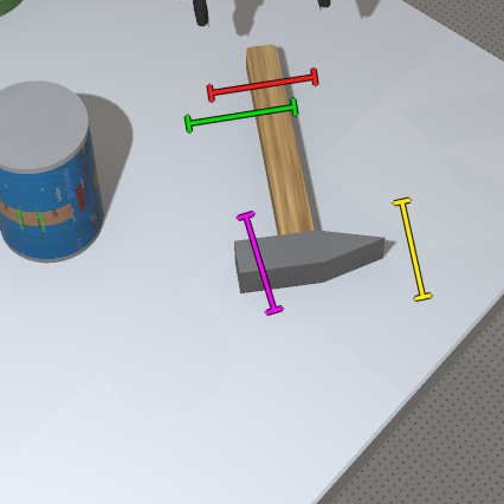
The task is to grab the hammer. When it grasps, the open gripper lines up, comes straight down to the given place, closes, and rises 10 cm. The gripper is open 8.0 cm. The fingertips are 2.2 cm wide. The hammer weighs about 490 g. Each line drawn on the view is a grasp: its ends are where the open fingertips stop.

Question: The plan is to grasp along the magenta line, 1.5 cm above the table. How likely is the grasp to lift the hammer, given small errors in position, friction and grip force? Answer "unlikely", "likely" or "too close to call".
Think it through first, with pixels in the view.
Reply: Open fingertips: (245, 215) and (274, 310)
Way in: clear.
The fingers overlap it by 1.1 cm from their tips.
Width at the pads: 2.8 cm
Once gripped, the pads press on it head-on.
Weight: about 490 g
Center of mass: (294, 247), 2.8 cm horizontally from the middle of where it's gripped
The pads can hold that.
Answer: likely
